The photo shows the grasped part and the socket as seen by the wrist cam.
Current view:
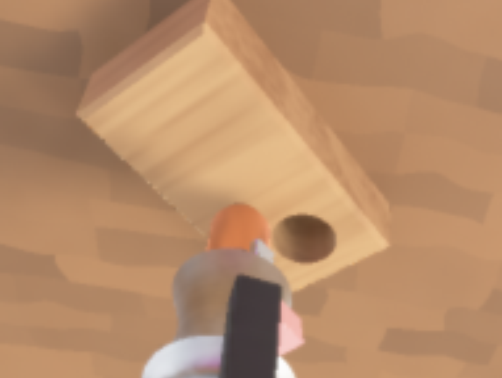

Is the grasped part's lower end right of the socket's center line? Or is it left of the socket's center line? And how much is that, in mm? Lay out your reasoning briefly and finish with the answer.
Tip at [241, 222], socket at [304, 239]
Gap along the axis ≈ 1.1 mm
Pushed straight in, it lands at [242, 219]
Its miss has a component of 64.1 px left
Scale that way ≈ 4.04 px/mm
Offset = 64.1 / 4.04 = 15.9 mm
Final answer: left, 15.9 mm

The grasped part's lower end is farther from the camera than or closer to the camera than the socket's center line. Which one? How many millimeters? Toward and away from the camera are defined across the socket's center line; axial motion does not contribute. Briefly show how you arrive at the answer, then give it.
Tip at [241, 222], socket at [304, 239]
Gap along the axis ≈ 1.1 mm
Pushed straight in, it lands at [242, 219]
Its miss has a component of 11.5 px closer to the camera
Scale that way ≈ 3.05 px/mm
Offset = 11.5 / 3.05 = 3.8 mm
Final answer: closer, 3.8 mm
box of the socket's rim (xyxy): [271, 214, 336, 263]
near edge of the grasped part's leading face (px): [243, 203]
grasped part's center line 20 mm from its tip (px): [235, 274]
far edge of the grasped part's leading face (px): [240, 240]
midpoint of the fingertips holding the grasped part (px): [231, 358]
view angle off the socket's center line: 42°
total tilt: 5°
